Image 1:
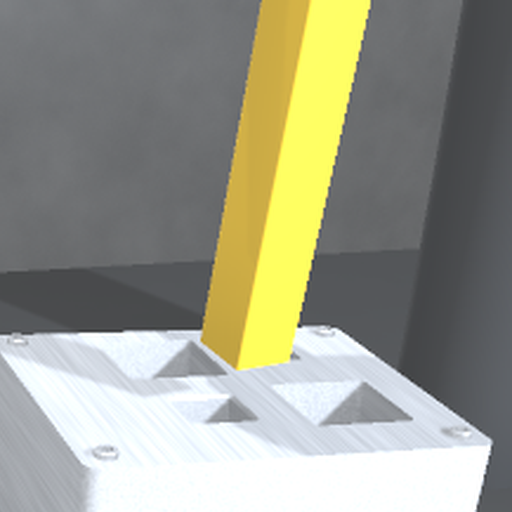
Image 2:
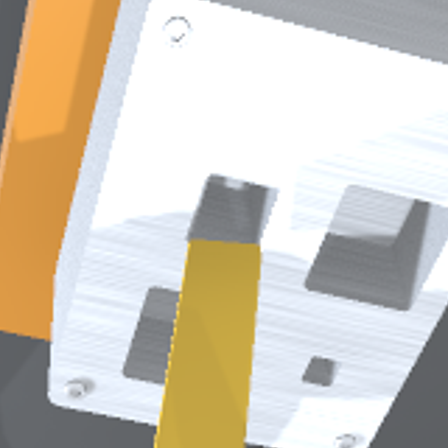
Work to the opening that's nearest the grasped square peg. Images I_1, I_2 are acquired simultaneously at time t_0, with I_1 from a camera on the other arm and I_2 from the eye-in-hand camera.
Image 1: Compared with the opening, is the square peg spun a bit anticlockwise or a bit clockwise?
anticlockwise
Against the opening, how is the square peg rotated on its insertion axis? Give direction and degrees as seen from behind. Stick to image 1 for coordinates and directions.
Anticlockwise 13°
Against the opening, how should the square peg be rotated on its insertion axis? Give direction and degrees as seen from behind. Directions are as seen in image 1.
Clockwise 13°
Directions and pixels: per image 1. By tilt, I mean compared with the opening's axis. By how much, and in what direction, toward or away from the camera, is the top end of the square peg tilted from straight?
7° toward the camera
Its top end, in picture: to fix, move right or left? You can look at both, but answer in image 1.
left
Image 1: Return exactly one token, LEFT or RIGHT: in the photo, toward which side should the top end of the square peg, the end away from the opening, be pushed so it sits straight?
LEFT
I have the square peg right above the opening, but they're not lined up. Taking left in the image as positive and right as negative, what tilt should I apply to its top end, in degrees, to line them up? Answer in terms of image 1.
3°
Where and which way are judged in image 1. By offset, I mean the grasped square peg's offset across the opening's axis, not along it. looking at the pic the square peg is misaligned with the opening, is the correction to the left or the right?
to the left
